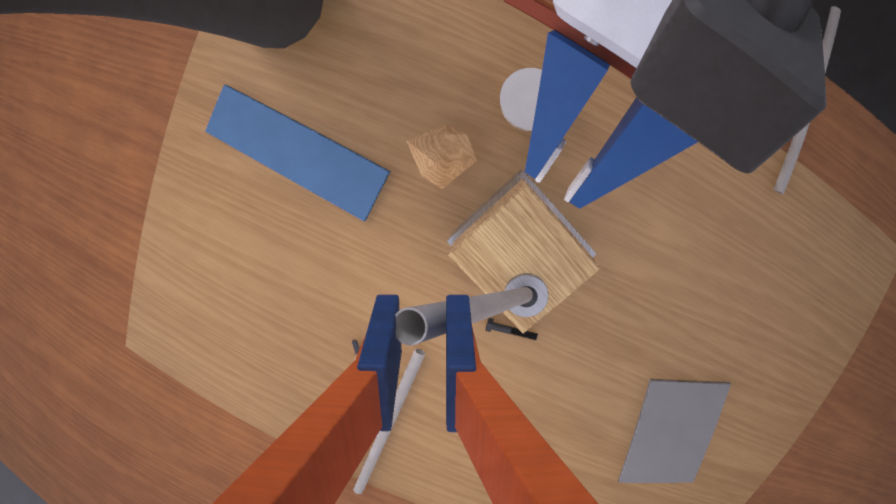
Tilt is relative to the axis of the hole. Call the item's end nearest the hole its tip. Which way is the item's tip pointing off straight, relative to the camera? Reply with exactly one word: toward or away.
away

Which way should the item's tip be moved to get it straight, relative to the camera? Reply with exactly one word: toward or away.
toward

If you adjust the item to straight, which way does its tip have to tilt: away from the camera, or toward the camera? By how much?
Toward the camera, 18 degrees

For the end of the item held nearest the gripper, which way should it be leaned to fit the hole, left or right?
right

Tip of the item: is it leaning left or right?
Right.

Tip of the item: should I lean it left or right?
Left.

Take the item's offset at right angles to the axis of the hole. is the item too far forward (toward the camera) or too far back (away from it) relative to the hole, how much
too far forward, 3 mm
